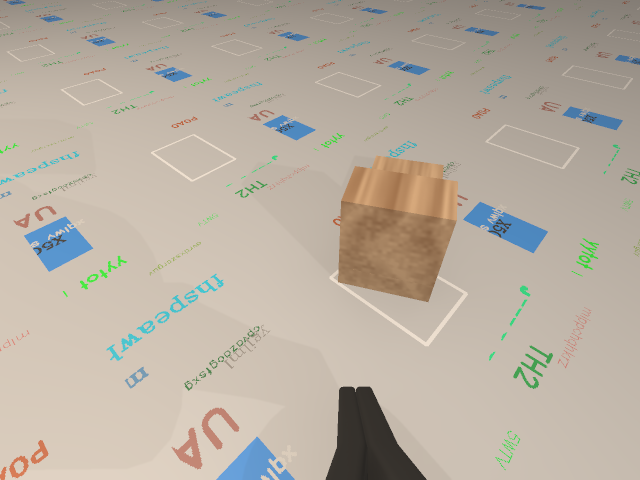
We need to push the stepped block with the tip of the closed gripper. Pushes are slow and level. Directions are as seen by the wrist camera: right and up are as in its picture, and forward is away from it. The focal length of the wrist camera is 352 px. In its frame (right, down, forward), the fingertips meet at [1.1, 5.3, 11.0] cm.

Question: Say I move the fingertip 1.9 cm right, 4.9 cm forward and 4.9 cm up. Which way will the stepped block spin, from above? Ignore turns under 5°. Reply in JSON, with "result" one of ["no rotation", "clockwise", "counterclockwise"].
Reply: {"result": "no rotation"}

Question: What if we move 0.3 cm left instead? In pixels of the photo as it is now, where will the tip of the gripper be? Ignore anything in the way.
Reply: [344, 409]

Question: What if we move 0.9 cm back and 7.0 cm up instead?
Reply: [359, 179]
